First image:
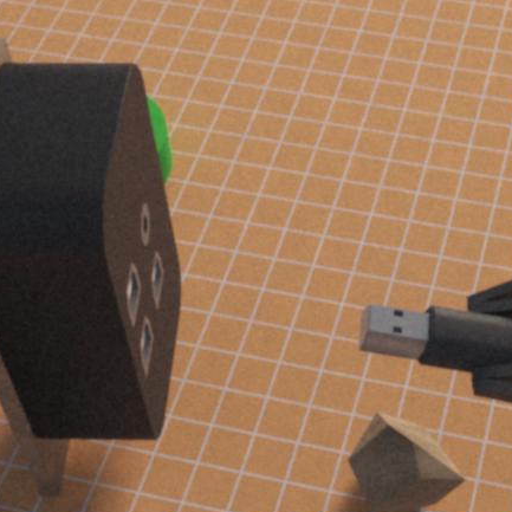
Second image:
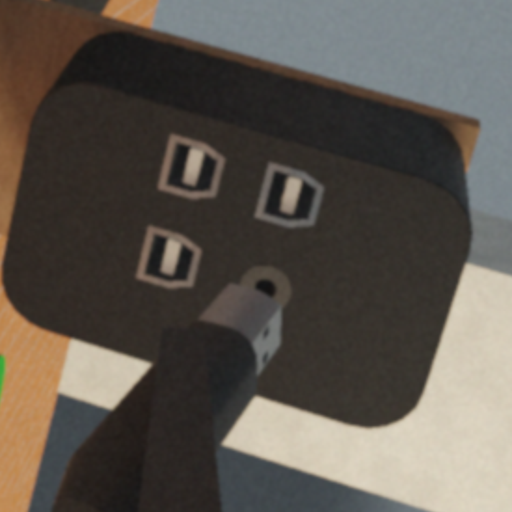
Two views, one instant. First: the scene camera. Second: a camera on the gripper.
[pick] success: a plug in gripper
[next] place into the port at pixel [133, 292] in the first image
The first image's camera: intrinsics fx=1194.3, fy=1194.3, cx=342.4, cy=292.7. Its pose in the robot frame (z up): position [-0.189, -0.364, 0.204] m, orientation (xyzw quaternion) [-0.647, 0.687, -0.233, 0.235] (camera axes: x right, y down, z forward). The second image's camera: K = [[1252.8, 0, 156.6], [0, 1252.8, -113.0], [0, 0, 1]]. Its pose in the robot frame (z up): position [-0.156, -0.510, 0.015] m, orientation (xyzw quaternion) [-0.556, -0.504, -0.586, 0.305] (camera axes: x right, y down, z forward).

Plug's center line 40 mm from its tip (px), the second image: (112, 498)
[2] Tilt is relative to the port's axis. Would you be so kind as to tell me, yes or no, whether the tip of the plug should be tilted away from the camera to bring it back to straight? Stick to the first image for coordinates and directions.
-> Yes
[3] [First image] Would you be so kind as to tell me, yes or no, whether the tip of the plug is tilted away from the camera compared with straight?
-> No
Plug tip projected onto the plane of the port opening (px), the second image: (285, 164)
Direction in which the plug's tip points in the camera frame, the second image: [0.44, -0.16, 0.89]
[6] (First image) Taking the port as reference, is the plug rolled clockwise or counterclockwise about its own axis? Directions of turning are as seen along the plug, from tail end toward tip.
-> Counterclockwise
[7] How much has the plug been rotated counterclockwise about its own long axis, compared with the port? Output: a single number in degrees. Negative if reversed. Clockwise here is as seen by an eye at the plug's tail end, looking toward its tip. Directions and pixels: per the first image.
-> 11.9
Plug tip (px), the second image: (255, 317)
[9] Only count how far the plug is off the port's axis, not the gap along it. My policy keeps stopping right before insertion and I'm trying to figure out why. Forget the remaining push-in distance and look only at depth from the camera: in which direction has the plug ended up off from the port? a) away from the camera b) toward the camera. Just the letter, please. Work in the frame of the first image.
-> b
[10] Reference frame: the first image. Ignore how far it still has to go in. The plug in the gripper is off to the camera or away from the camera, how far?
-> To the camera, 1.7 mm.
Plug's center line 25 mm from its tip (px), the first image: (487, 345)
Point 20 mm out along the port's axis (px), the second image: (279, 259)
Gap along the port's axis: 45.1 mm
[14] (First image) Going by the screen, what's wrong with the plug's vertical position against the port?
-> It's low
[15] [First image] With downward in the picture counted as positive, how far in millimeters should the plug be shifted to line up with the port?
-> -5.7 mm
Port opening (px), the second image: (290, 198)
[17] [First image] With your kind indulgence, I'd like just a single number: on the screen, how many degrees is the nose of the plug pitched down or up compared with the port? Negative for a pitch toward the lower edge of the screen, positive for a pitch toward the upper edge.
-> +9.0°
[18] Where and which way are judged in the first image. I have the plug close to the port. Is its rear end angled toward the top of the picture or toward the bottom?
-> Bottom
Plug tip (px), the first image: (364, 324)
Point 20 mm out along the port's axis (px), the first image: (235, 293)
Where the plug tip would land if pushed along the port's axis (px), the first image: (130, 321)
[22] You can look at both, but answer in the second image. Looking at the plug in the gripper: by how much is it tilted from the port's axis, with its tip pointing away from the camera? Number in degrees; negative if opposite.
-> 0.7
